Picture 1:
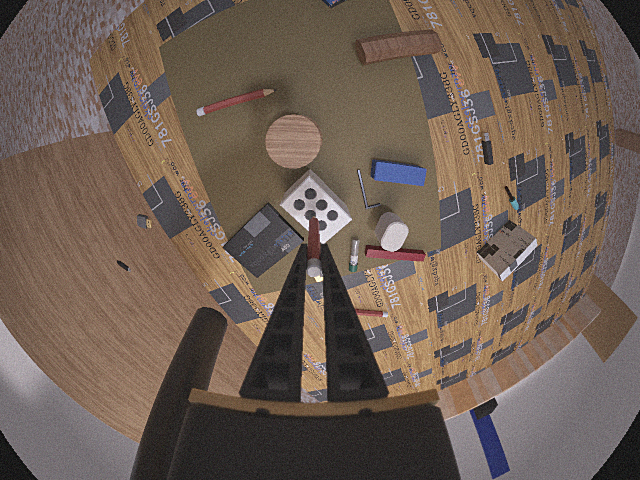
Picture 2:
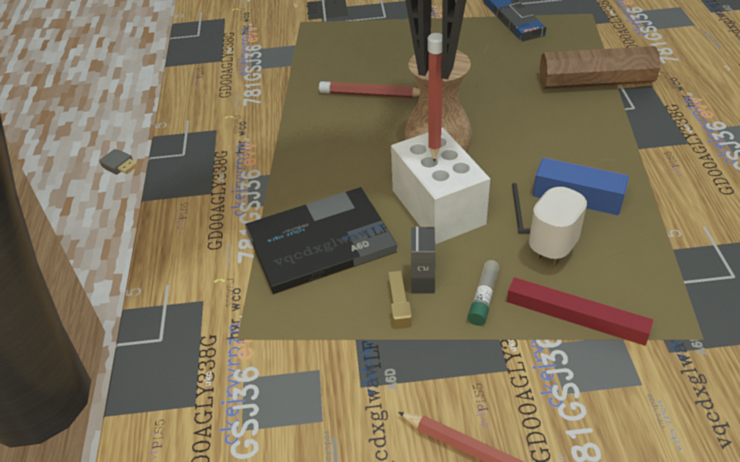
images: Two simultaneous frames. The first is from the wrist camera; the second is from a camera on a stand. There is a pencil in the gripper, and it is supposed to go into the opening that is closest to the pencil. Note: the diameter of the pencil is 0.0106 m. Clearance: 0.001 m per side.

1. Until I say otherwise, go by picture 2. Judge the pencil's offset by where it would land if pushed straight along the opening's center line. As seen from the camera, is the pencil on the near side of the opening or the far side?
near
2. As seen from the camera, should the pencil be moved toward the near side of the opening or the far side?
far
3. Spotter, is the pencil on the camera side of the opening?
Yes
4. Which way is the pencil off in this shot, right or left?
It's off to the right.
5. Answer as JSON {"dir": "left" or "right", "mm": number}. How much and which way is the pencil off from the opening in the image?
{"dir": "right", "mm": 4}
